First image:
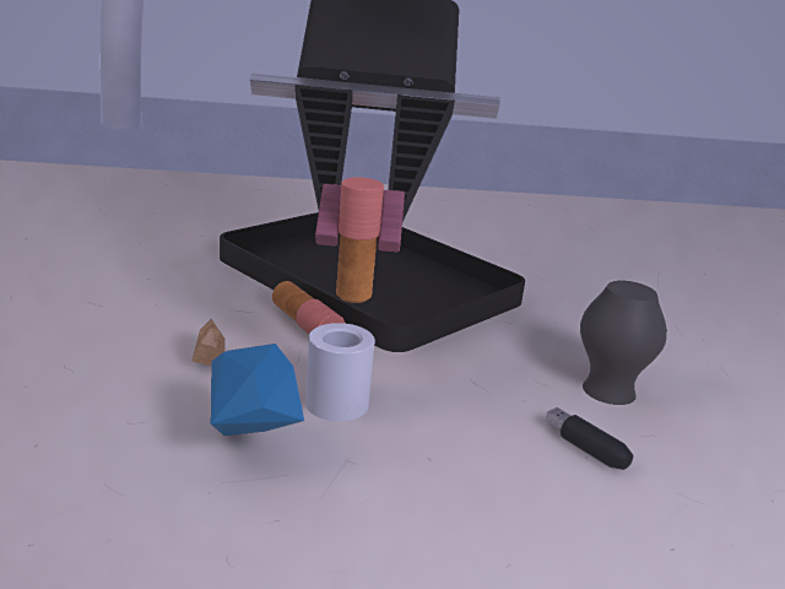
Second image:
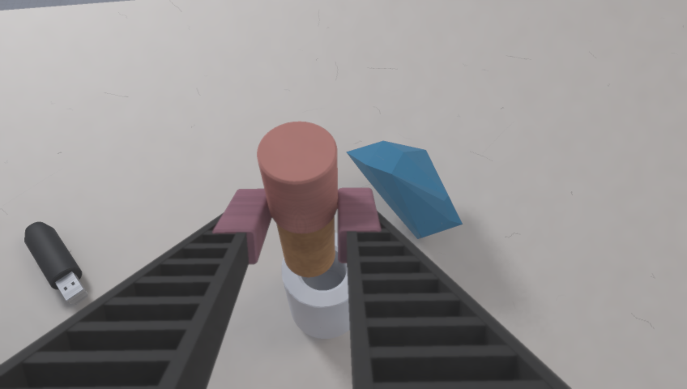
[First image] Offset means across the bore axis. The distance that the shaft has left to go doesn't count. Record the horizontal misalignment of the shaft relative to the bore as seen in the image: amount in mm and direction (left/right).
4 mm right

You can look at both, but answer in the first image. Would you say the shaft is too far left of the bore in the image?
No

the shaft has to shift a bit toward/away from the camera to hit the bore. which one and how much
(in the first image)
toward, 5 mm
